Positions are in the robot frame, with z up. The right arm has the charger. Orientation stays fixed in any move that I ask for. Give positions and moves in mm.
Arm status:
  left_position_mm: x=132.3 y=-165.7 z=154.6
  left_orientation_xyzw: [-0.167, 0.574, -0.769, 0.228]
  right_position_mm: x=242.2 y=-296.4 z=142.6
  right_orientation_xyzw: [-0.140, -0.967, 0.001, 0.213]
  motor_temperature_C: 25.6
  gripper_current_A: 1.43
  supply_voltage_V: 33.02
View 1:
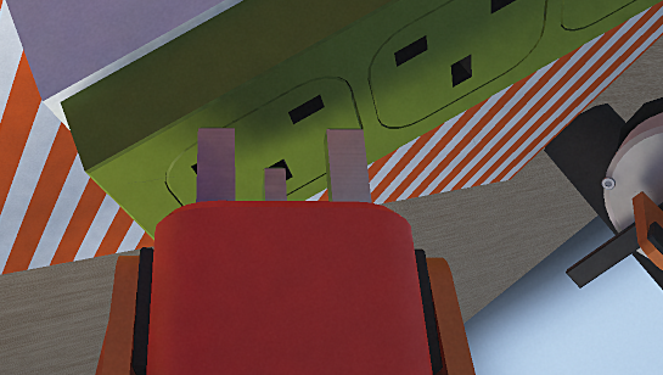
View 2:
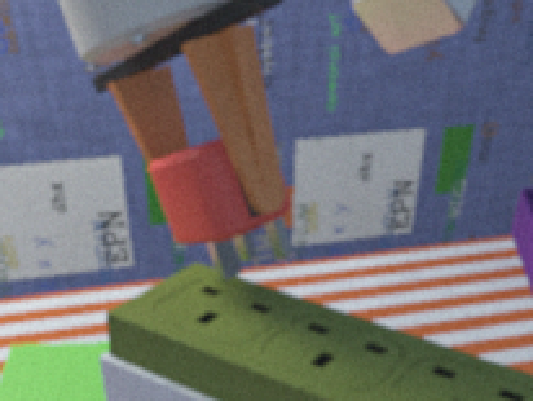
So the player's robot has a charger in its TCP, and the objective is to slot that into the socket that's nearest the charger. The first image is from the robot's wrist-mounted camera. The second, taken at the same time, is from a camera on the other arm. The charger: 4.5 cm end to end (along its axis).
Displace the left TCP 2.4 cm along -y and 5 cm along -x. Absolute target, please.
x=82.3 y=-189.7 z=154.6
